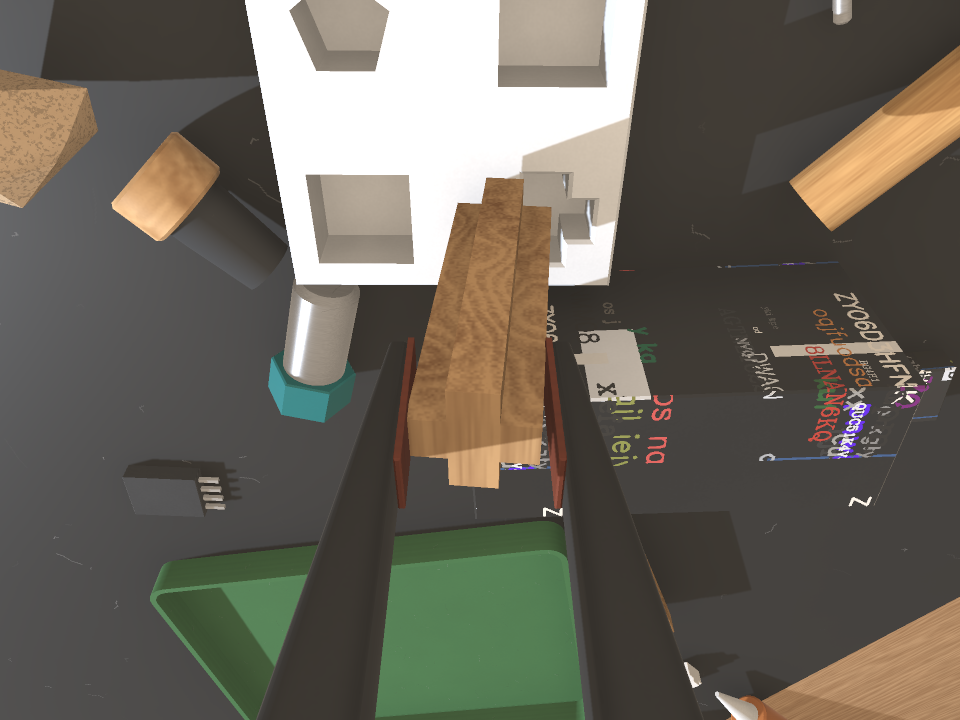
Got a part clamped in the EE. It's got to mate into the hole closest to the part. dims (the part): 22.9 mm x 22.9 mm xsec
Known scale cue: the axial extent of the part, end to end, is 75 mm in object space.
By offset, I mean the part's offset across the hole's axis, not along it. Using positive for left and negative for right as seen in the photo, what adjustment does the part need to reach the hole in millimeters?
-9.8 mm
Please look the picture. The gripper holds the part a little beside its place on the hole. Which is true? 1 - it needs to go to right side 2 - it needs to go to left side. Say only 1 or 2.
1
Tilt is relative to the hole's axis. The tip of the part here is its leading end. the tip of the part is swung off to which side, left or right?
right
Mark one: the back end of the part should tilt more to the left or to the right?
right
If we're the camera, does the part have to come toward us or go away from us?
away from us
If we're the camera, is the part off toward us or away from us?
toward us
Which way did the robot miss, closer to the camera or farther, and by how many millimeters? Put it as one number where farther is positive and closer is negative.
-4.2 mm
